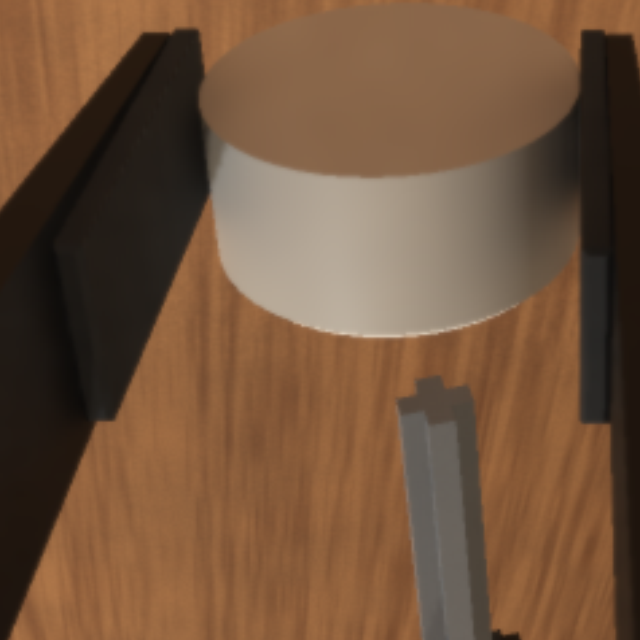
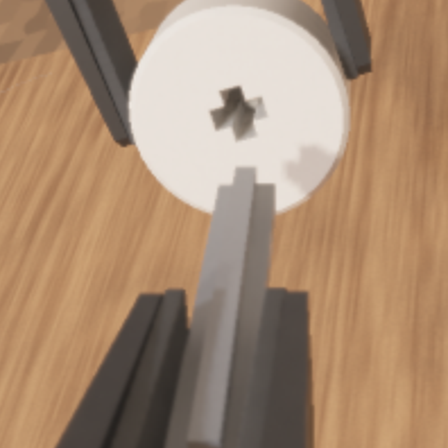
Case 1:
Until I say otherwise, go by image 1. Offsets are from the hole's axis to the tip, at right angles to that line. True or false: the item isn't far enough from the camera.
False
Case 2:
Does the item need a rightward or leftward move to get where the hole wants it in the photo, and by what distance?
Leftward, 2.3 mm
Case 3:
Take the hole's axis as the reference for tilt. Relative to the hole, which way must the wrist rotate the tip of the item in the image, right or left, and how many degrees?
Right, 2 degrees
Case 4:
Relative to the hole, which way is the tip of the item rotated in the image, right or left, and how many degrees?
Left, 2 degrees
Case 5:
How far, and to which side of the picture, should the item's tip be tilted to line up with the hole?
2° to the right
